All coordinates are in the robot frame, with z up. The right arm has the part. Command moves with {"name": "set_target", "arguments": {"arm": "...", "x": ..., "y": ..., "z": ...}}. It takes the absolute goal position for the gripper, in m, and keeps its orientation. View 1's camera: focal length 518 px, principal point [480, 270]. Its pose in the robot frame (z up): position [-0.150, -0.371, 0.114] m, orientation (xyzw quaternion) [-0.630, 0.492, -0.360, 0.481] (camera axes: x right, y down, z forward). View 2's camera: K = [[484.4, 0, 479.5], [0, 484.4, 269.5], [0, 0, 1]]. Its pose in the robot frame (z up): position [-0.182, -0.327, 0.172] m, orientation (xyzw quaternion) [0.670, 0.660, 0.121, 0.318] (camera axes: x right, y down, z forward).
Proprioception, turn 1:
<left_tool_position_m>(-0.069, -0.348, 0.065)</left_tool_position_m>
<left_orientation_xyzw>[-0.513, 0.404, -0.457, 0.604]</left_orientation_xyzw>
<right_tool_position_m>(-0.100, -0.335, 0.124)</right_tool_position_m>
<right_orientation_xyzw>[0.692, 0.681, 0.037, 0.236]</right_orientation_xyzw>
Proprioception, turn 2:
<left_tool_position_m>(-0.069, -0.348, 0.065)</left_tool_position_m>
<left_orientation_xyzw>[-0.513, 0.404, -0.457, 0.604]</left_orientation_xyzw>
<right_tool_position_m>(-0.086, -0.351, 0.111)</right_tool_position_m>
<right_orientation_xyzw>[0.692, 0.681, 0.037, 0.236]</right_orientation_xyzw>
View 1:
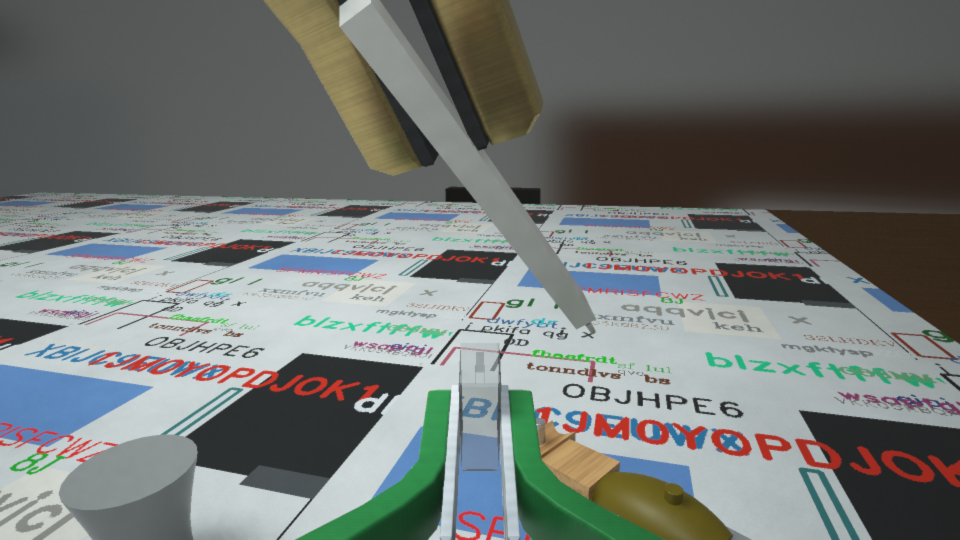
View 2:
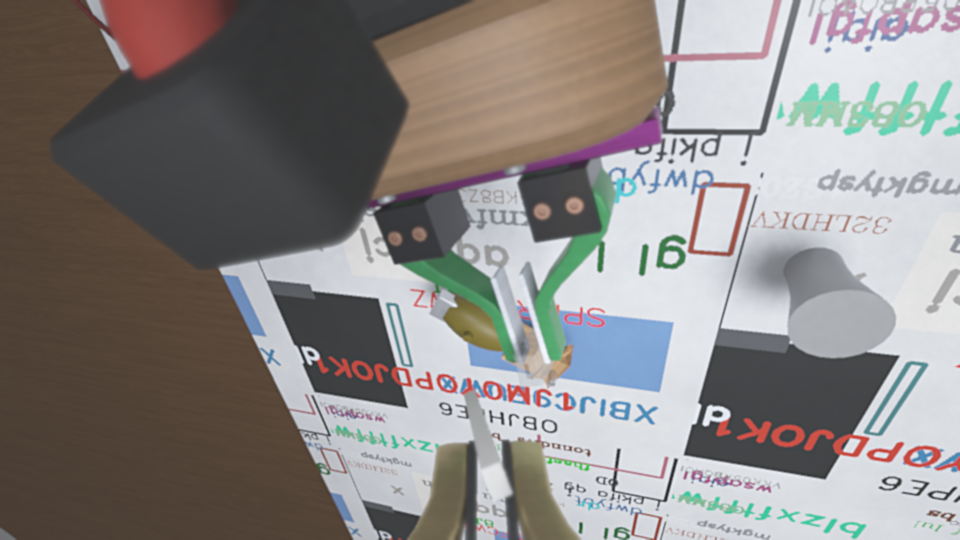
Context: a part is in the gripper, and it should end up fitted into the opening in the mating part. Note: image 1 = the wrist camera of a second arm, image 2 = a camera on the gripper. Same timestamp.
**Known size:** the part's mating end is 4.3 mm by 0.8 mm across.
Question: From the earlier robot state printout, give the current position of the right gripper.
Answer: (-0.086, -0.351, 0.111)
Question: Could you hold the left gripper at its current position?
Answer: {"name": "set_target", "arguments": {"arm": "left", "x": -0.069, "y": -0.348, "z": 0.065}}
